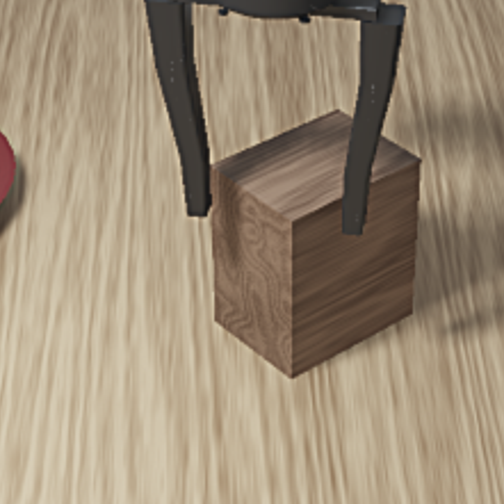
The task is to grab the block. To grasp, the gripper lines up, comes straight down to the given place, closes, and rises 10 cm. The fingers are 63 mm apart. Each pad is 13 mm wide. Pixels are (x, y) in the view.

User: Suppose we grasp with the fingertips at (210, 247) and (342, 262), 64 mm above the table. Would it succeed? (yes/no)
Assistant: no
